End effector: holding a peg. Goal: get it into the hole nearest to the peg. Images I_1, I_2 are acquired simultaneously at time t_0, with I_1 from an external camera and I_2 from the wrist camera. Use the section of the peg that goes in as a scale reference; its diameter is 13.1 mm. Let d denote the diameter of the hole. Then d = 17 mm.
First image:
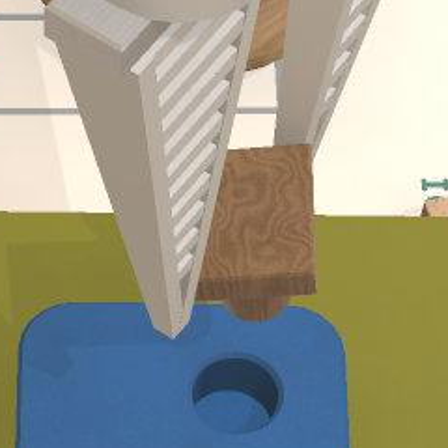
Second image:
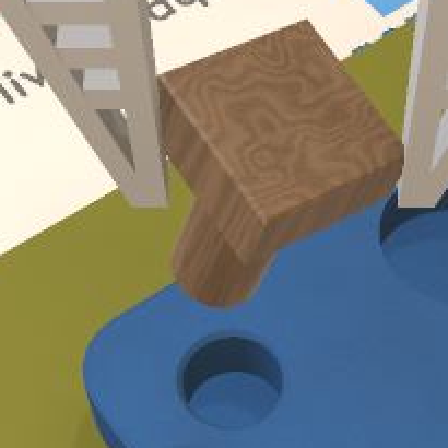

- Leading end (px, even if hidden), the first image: [256, 291]
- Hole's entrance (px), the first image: [235, 392]
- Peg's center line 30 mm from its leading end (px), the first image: [245, 230]
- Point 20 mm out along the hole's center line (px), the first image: [245, 338]
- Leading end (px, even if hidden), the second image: [212, 274]
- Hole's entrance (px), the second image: [232, 378]
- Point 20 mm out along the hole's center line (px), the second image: [228, 319]
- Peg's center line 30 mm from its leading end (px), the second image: [270, 153]
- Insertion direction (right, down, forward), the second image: [0.00, 0.46, 0.89]
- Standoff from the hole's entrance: 33.8 mm
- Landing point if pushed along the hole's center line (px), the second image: [222, 380]
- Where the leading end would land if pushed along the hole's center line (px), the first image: [239, 385]

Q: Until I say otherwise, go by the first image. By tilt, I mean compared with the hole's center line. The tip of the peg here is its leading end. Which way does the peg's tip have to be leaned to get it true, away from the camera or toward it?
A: Toward

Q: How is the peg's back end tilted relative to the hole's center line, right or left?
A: Left

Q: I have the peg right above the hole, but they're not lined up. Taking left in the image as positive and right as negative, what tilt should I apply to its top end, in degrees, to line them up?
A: -7.3°

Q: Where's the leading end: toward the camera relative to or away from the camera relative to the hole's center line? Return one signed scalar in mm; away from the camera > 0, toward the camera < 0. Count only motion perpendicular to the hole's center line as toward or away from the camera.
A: 1.7
